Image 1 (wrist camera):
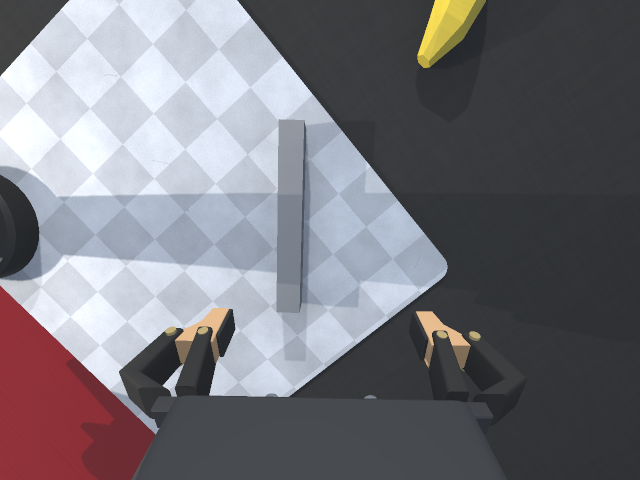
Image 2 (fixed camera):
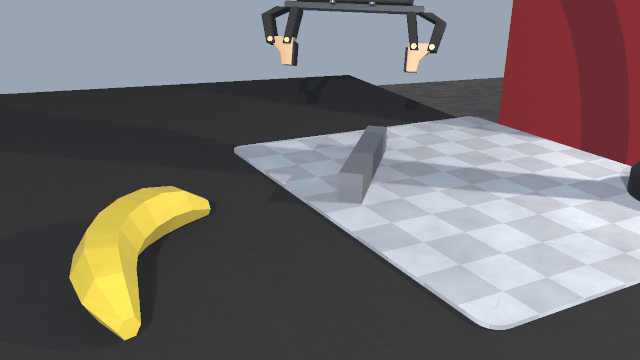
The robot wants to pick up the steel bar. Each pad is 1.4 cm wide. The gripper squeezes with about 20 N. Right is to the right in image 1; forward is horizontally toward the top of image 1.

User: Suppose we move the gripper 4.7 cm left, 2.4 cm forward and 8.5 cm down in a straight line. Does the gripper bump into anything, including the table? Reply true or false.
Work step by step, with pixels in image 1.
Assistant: Path of the gripper's tip: (322, 320) to (267, 248)
Height above the table: 7.8 cm to -0.7 cm
After 9.1 cm, a finger hits the table at (332, 261).
Answer: true
